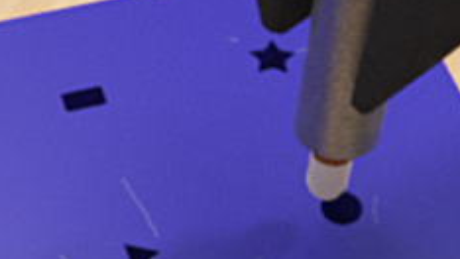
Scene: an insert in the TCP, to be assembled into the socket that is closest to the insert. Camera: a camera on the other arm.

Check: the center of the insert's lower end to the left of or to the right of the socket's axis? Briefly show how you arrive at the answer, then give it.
Tip at [325, 189], socket at [341, 207]
Gap along the axis ≈ 4.5 mm
Pushed straight in, it lands at [320, 210]
Its miss has a component of 20.1 px to the left
Scale that way ≈ 7.53 px/mm
Offset = 20.1 / 7.53 = 2.7 mm
Final answer: Left

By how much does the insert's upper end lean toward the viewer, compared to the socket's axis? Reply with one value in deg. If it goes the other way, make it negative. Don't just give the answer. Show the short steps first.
Tip at [325, 189]
20 mm back along its center line: [350, 61]
If it were straight, that would be at [350, 80]
The difference has a component of 21.0 px away from the viewer
At about 6.52 px/mm, that's 21.0 / 6.52 = 3.2 mm
Its upper end leans asin(3.2 / 20) = 9° that way, so its tip points toward the viewer
Final answer: -9

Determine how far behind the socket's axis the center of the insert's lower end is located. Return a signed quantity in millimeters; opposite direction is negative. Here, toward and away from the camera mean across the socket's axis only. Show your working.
Tip at [325, 189], socket at [341, 207]
Gap along the axis ≈ 4.5 mm
Pushed straight in, it lands at [320, 210]
Its miss has a component of 7.6 px toward the viewer
Scale that way ≈ 6.02 px/mm
Offset = 7.6 / 6.02 = 1.3 mm
Final answer: -1.3

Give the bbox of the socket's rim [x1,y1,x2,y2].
[320, 190, 362, 225]

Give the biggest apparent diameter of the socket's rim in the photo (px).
43 px

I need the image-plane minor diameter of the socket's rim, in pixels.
34 px

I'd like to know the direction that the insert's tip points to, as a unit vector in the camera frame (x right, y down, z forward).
[-0.04, 0.60, 0.80]
